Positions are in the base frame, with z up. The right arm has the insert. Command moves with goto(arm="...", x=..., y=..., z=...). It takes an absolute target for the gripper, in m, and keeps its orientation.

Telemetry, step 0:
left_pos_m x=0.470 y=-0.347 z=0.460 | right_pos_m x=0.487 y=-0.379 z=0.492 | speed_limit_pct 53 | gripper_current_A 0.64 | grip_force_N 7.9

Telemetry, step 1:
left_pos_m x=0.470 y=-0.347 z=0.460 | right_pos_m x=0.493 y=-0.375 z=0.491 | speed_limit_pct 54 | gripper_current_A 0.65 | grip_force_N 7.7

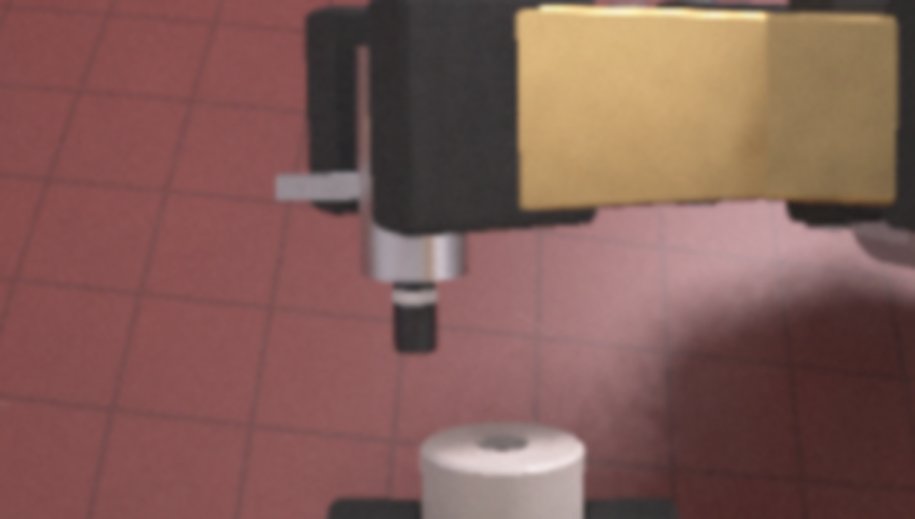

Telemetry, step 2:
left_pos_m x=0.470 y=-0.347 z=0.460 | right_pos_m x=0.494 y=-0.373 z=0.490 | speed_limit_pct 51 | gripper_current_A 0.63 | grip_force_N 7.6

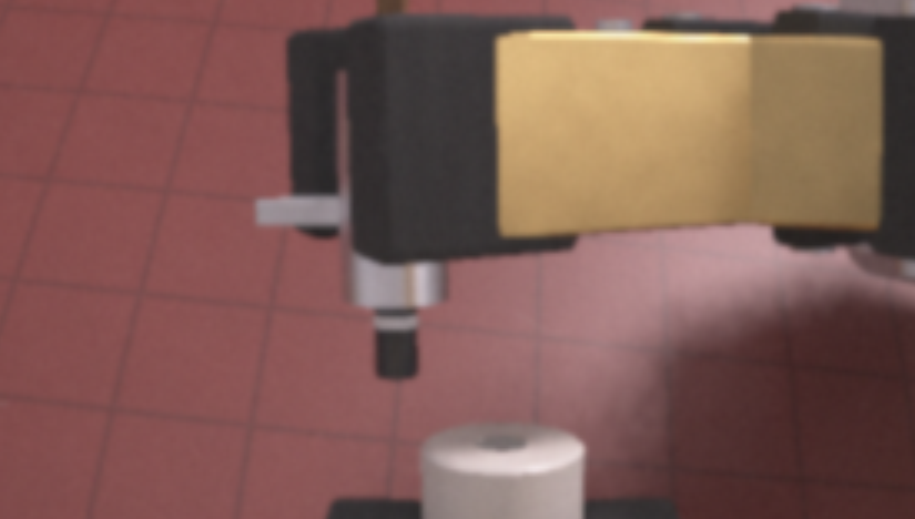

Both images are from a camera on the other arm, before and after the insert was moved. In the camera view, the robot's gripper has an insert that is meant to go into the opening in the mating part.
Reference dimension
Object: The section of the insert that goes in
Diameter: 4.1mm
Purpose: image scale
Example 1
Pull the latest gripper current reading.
0.63 A
